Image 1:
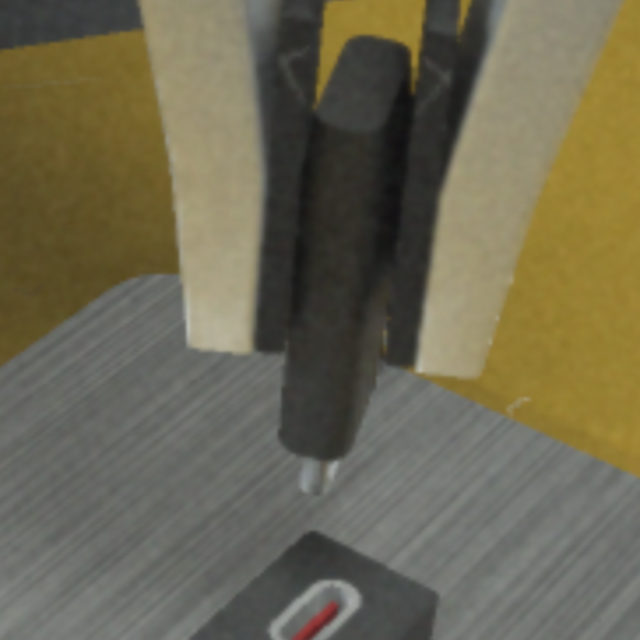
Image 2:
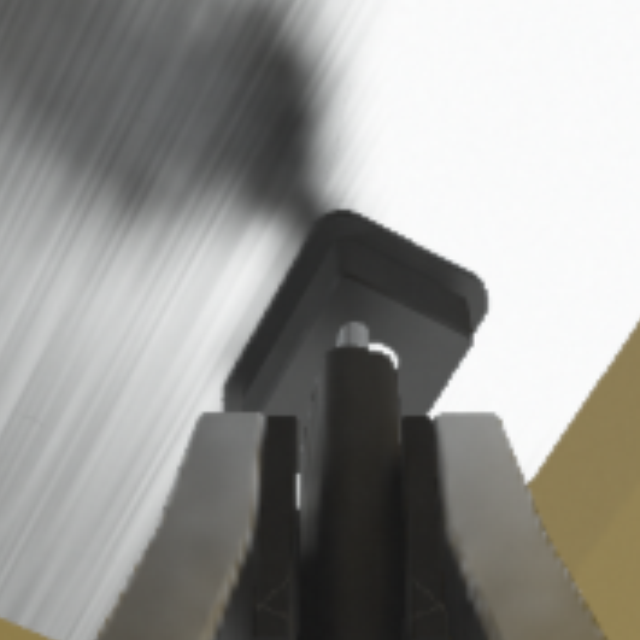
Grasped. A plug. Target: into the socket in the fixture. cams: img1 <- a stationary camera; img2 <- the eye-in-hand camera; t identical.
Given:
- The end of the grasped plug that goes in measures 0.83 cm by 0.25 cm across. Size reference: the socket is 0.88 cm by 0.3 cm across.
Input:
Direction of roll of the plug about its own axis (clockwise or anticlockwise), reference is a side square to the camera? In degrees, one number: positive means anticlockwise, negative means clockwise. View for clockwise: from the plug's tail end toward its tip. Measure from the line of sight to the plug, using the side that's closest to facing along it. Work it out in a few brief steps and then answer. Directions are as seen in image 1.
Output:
Across its tip, its midline runs from (309, 459) to (337, 466)
Square to the camera, that would run from (309, 461) to (338, 464)
So it's rolled about 11° clockwise
Final answer: -11

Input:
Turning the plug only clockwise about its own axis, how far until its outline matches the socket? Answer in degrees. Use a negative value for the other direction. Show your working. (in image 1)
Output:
Across its tip, its midline runs from (309, 459) to (337, 466)
Matched to the socket, that would run from (311, 456) to (335, 469)
So it's rolled about 18° anticlockwise
Final answer: +18

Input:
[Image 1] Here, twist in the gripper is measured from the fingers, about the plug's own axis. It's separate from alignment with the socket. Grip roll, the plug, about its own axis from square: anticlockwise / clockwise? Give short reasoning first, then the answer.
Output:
Across its tip, its midline runs from (309, 459) to (337, 466)
Square in the fingers, that would run from (309, 461) to (338, 464)
So it's rolled about 10° clockwise
Final answer: Clockwise

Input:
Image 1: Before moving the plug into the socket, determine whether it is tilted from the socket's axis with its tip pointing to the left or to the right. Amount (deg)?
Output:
1 deg right

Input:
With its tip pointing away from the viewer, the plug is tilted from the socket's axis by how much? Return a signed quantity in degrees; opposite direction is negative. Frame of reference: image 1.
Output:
+9

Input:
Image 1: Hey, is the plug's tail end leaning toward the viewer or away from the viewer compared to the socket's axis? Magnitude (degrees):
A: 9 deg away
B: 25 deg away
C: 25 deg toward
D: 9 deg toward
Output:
D

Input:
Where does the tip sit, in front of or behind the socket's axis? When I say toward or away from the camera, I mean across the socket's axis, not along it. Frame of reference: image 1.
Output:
Behind

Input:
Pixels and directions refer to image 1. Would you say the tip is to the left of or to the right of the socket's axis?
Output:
Left
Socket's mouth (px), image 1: (315, 615)
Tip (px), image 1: (323, 462)
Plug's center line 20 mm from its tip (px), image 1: (341, 292)
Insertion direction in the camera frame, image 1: [-0.05, 0.76, 0.65]
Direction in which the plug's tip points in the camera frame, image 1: [0.00, 0.65, 0.76]
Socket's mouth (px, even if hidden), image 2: (356, 393)
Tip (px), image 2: (347, 361)
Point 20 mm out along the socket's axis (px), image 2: (363, 506)
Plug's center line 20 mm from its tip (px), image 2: (348, 513)
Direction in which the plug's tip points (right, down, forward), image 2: [0.00, -0.66, 0.75]
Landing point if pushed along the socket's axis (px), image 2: (344, 309)
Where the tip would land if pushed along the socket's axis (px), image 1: (311, 552)

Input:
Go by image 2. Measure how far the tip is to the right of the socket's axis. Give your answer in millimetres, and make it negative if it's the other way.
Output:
-0.6
